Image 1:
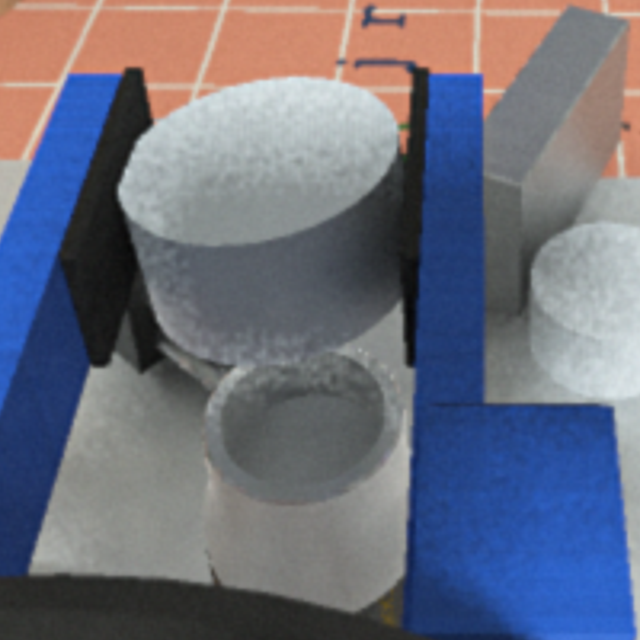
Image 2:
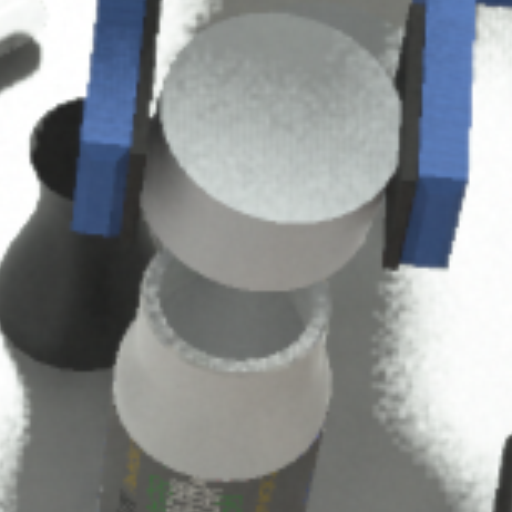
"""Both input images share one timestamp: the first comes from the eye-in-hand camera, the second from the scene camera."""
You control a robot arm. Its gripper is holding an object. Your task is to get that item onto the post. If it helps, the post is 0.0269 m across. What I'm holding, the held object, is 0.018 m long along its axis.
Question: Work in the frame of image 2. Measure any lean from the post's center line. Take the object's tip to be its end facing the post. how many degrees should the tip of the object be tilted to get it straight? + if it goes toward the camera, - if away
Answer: +5°
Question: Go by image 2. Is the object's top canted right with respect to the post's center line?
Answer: yes
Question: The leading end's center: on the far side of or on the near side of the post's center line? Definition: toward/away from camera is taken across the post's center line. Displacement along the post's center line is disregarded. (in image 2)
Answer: near side
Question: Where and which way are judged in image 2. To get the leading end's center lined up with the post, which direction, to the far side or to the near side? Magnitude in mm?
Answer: far side, 1.1 mm
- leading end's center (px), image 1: (287, 270)
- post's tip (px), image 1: (303, 414)
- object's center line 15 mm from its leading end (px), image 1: (263, 172)
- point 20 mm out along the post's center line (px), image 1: (290, 311)
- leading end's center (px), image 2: (255, 188)
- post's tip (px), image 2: (236, 296)
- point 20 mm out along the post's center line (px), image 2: (251, 209)
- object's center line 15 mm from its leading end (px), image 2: (278, 127)
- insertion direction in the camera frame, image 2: [0.01, 0.52, 0.85]
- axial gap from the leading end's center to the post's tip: 26.1 mm
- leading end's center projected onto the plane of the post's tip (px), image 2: (235, 302)
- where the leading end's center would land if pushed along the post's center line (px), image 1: (304, 407)
